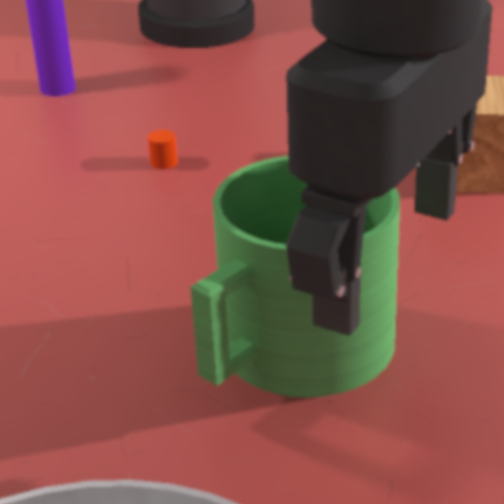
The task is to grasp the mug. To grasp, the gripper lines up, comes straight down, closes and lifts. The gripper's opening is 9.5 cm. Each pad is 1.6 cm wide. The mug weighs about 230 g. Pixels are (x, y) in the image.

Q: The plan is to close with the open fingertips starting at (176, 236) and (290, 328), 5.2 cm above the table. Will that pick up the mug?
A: Yes
